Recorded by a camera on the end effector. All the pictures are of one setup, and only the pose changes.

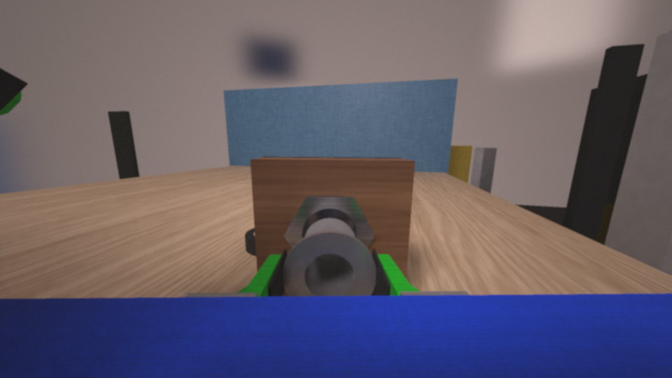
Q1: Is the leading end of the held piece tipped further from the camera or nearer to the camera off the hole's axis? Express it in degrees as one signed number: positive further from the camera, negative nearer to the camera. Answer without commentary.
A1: 0.0
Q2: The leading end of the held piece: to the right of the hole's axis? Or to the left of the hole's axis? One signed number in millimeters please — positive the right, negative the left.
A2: 0.0
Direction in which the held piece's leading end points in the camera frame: [-0.03, -0.19, 0.98]

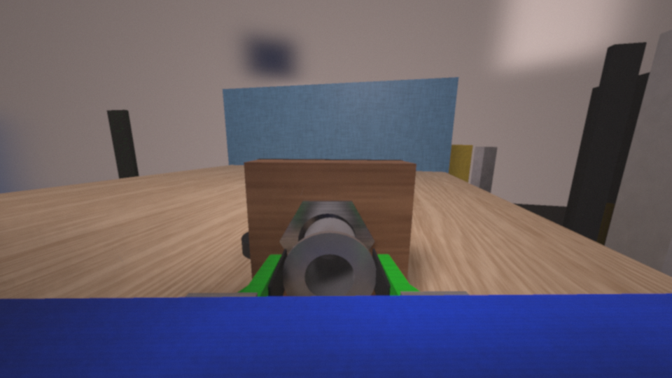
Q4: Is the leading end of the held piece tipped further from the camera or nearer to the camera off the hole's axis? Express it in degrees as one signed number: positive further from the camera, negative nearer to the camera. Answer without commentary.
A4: -0.2
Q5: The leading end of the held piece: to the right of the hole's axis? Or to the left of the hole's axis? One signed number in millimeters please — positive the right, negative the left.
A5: 1.2
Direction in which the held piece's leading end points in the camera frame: [-0.03, -0.20, 0.98]

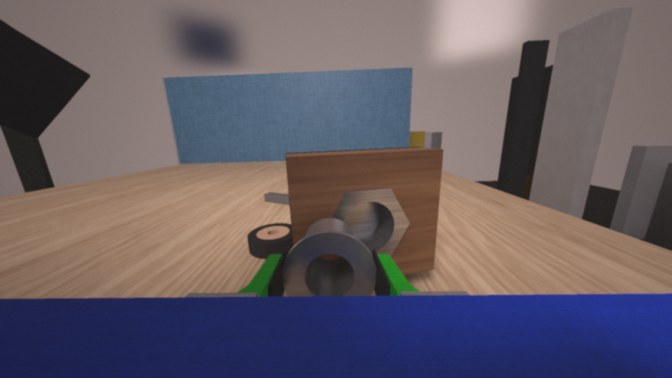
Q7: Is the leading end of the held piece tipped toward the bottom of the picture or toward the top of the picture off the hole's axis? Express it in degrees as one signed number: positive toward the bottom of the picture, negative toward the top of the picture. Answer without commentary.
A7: 2.3
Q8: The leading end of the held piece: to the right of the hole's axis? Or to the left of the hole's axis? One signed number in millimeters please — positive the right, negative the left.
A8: -22.6
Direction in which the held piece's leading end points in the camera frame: [-0.03, -0.19, 0.98]
